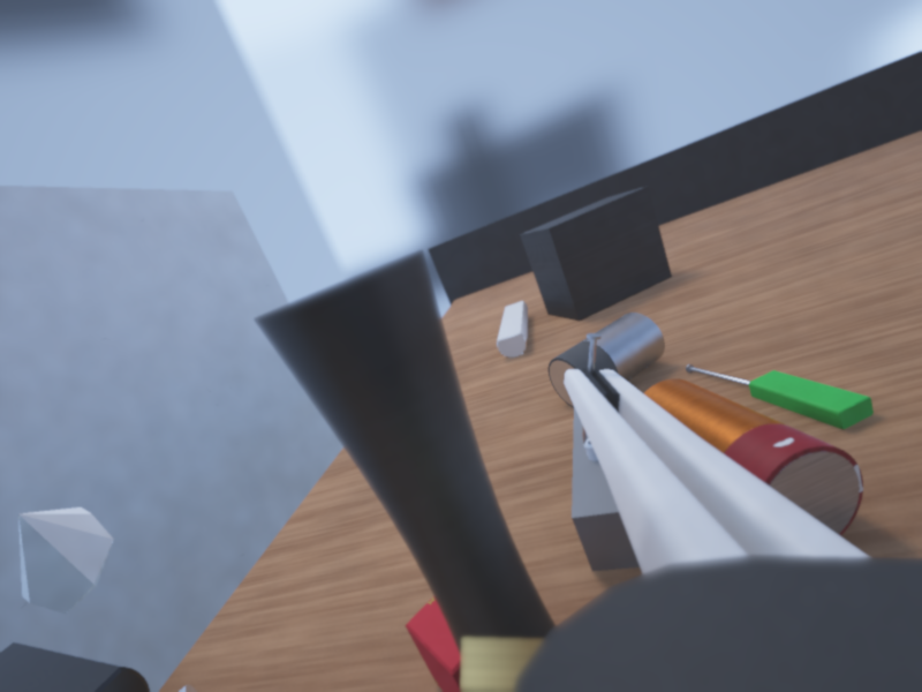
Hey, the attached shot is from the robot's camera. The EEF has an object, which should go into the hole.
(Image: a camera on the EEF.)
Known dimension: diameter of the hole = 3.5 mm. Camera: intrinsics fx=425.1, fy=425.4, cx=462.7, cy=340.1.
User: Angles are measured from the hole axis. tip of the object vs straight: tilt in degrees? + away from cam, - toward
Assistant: -3°
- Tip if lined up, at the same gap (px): (592, 441)
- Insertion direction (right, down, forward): [0.37, 0.90, 0.24]
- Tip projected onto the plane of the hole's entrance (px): (584, 444)
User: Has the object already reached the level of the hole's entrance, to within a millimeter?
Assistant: Yes
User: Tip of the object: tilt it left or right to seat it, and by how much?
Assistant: Right by 22°
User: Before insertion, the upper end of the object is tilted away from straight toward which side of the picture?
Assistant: Right
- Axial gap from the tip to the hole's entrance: 0 mm
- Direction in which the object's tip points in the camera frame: [-0.01, 0.97, 0.25]
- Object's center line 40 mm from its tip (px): (593, 339)
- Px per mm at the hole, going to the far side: 1.5
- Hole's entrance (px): (592, 441)
